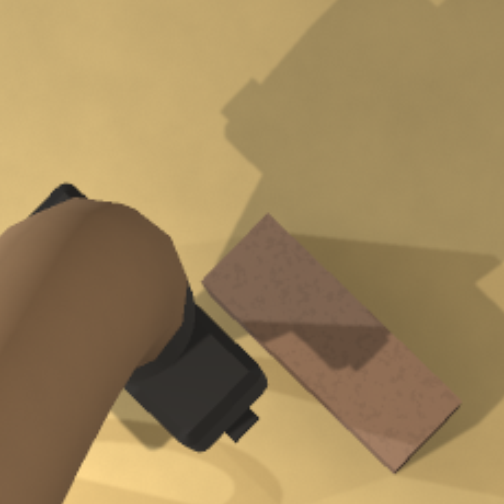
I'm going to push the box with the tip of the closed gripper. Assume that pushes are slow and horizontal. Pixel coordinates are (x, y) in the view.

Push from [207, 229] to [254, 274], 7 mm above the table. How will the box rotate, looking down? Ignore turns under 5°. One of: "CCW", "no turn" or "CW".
no turn
